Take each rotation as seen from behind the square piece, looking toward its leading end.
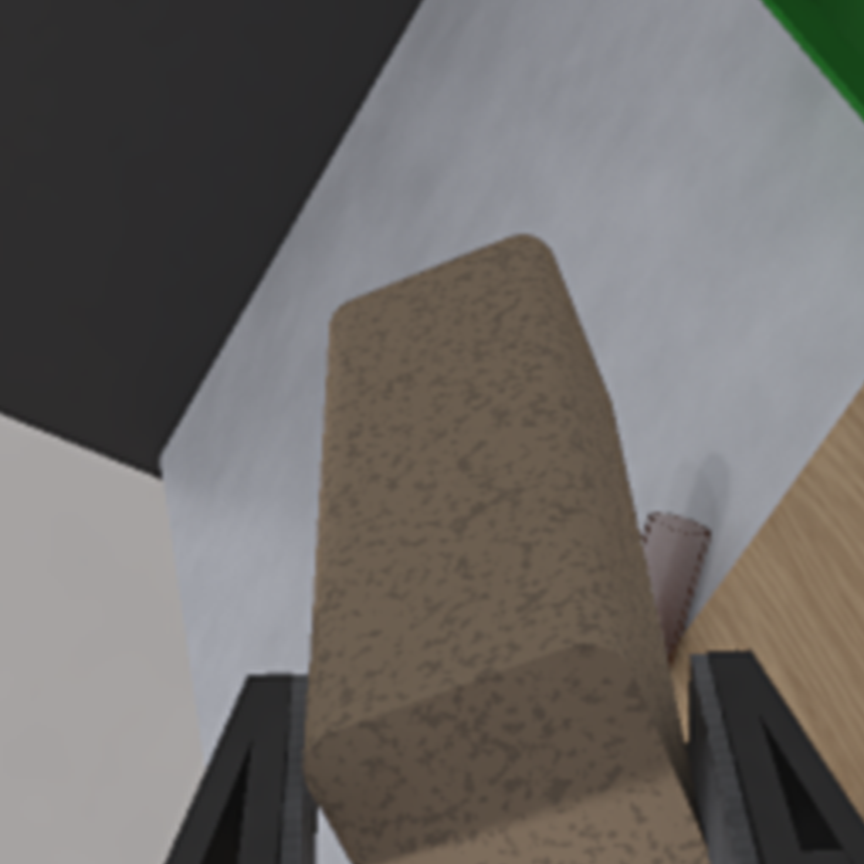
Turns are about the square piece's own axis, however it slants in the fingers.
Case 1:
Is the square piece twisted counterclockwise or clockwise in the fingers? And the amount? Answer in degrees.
Counterclockwise, 19.7 degrees
